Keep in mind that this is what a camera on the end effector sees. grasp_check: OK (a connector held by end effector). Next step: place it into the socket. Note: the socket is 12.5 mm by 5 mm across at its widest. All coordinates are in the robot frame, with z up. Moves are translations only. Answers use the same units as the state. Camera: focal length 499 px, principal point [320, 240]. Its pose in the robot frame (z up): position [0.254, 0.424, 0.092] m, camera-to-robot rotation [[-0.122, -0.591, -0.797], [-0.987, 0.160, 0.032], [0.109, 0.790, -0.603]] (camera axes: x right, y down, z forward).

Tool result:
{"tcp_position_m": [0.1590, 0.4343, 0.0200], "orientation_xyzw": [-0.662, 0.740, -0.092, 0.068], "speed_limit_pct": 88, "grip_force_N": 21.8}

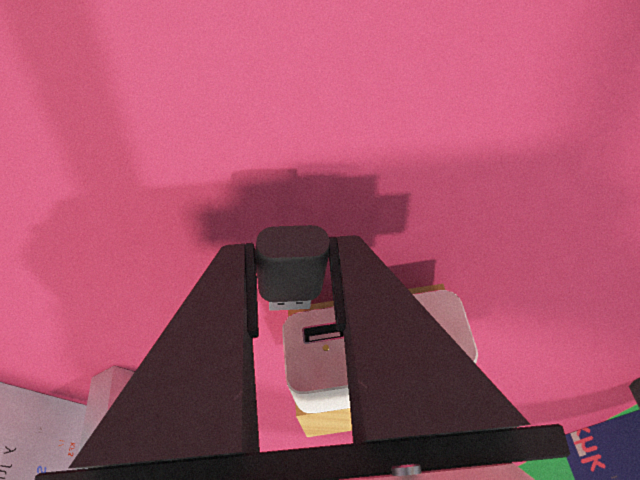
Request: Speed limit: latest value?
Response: 88%
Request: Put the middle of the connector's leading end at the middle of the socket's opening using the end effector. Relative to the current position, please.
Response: [-0.0139, -0.0083, 0.0044]
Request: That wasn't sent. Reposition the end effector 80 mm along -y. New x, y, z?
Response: [0.1590, 0.3543, 0.0200]
